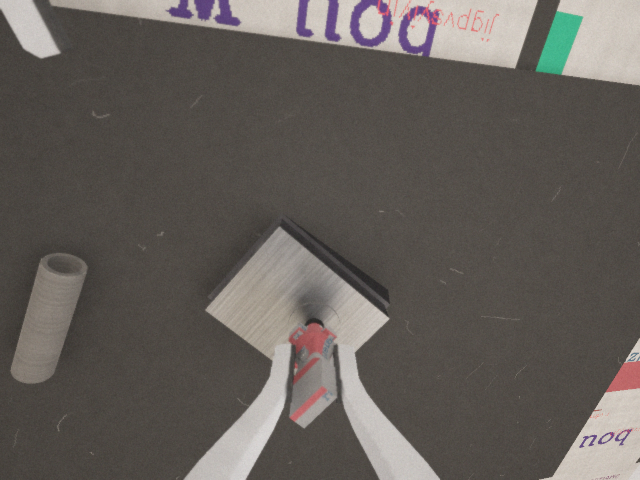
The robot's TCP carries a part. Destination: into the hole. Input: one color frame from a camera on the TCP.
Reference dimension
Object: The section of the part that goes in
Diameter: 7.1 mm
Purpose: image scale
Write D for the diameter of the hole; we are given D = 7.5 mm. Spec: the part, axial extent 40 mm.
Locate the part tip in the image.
(314, 331)

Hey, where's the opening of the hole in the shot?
(314, 327)

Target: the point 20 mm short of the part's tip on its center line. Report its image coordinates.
(313, 363)

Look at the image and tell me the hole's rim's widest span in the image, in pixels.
20

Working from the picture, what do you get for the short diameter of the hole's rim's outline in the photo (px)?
18

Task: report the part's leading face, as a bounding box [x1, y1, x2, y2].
[304, 322, 324, 340]

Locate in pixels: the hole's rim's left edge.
(304, 327)

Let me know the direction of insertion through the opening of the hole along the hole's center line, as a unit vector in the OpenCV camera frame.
[-0.01, -0.29, 0.96]

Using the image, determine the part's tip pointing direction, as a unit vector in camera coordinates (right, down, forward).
[-0.01, -0.29, 0.96]

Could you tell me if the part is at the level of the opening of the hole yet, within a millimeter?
no

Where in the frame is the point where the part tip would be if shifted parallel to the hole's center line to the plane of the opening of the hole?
(314, 327)

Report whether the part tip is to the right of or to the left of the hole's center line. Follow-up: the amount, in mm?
0.0 mm
